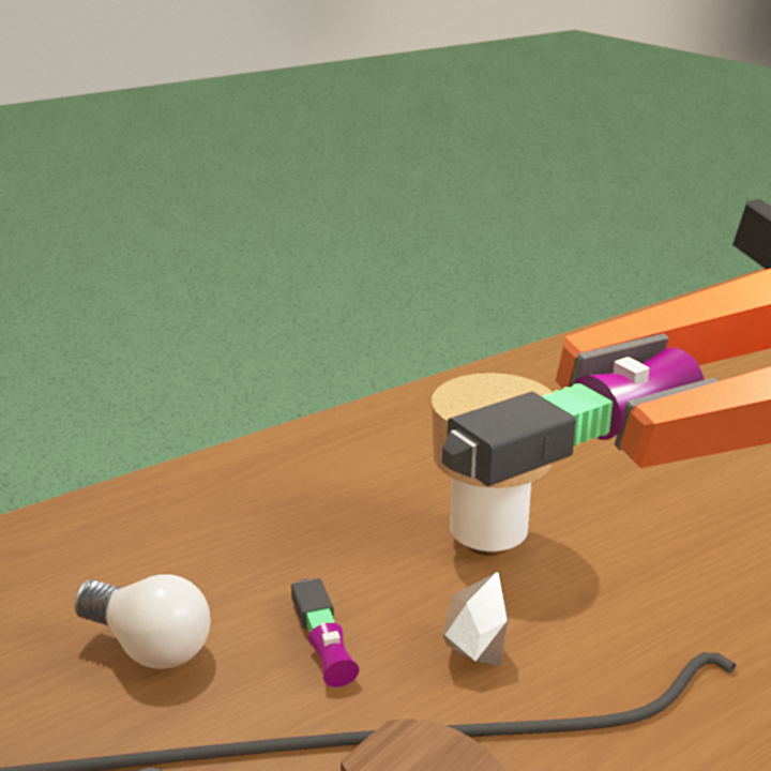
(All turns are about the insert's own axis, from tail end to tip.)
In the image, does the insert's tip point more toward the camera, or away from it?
toward

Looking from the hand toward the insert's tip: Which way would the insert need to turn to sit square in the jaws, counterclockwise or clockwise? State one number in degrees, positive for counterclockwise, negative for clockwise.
+12

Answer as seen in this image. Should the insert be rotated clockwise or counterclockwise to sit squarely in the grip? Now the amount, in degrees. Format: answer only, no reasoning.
clockwise, 12 deg
